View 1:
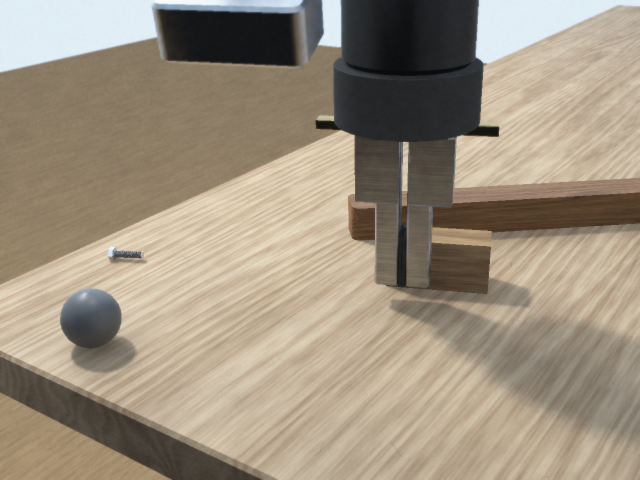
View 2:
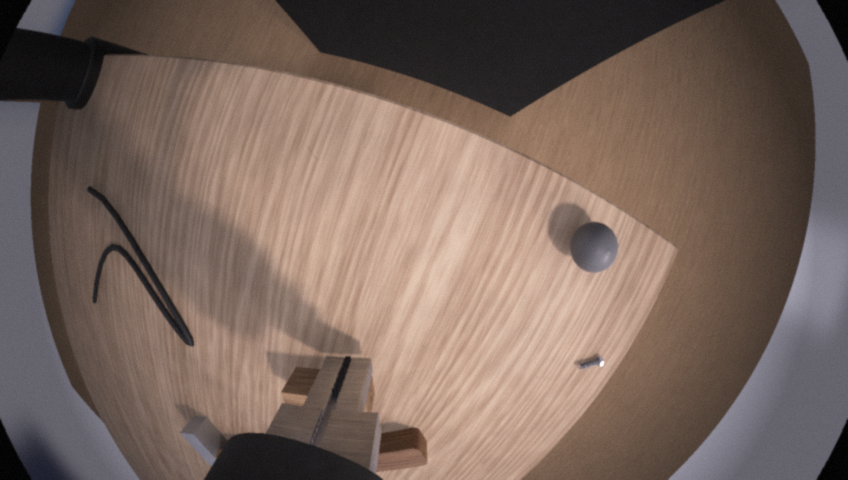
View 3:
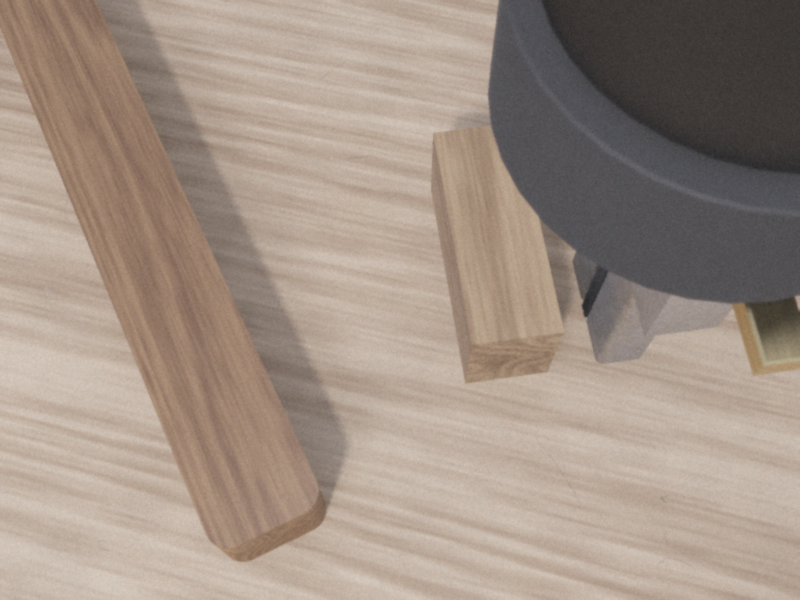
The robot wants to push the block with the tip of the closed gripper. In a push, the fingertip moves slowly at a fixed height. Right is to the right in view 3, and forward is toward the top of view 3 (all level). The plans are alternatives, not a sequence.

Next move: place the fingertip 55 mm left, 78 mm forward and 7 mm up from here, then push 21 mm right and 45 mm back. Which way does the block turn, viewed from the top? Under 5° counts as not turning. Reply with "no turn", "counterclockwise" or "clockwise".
no turn

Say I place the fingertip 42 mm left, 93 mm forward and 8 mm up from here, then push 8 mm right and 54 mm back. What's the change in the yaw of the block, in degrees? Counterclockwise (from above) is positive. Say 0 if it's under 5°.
0

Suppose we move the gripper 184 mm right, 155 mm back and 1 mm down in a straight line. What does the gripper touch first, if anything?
Nothing

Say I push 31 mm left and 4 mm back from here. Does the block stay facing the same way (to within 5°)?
No

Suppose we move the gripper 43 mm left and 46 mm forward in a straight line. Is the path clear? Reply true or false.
false

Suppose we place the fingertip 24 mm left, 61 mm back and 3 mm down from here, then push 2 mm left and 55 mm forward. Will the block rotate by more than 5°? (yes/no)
no
